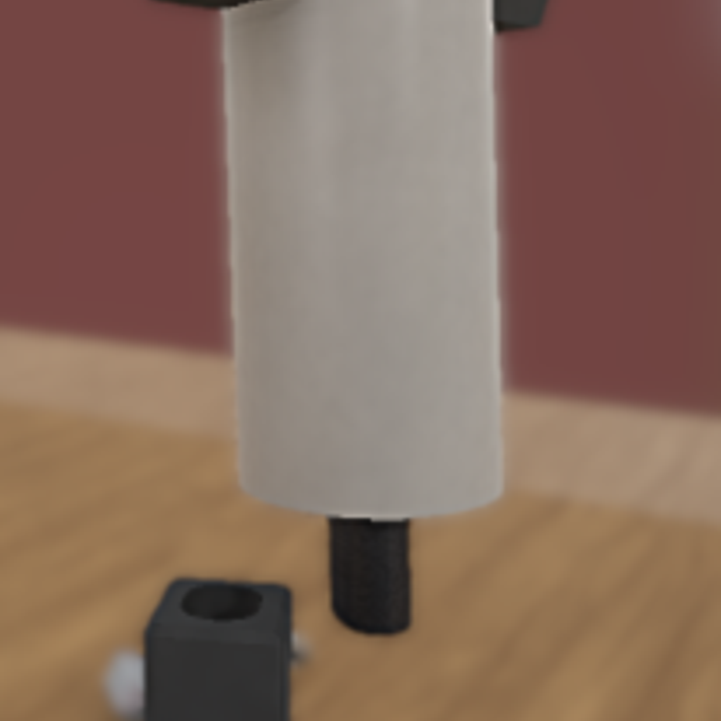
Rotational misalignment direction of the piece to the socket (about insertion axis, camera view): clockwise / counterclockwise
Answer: counterclockwise
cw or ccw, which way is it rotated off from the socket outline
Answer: ccw
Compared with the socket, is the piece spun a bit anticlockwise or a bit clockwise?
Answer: anticlockwise
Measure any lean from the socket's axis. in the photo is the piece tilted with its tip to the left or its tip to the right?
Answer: right
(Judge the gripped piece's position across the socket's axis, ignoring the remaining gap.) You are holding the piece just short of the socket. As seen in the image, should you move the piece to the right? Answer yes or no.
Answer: No
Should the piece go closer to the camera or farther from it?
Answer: Farther
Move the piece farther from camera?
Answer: Yes
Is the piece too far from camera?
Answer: No
